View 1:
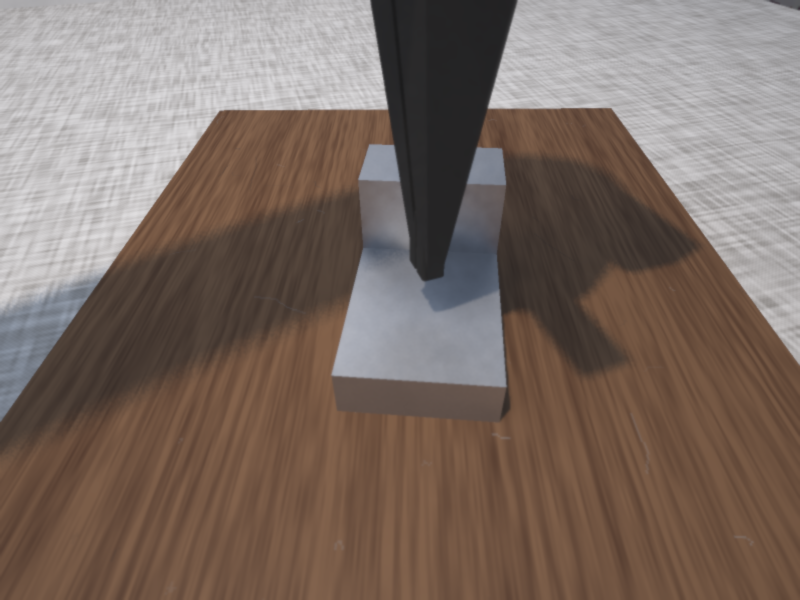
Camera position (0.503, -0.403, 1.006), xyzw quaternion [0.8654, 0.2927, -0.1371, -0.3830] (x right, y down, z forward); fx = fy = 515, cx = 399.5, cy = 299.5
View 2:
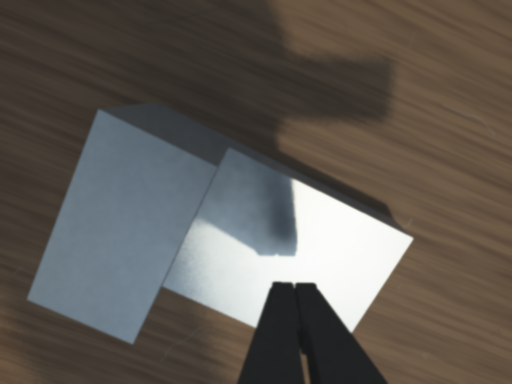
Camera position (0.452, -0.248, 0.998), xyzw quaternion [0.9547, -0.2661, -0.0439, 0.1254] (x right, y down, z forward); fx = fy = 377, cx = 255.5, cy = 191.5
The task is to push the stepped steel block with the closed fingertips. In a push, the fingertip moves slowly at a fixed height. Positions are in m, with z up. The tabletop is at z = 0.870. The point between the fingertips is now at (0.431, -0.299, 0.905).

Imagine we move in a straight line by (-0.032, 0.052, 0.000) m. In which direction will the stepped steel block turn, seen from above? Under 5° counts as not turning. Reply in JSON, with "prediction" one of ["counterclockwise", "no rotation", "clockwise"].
{"prediction": "no rotation"}

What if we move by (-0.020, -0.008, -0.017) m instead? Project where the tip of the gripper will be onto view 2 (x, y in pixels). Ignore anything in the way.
(249, 310)

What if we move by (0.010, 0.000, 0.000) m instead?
(323, 275)

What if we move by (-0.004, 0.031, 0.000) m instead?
(219, 207)

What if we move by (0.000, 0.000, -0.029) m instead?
(286, 249)

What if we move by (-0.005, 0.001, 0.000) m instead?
(275, 299)
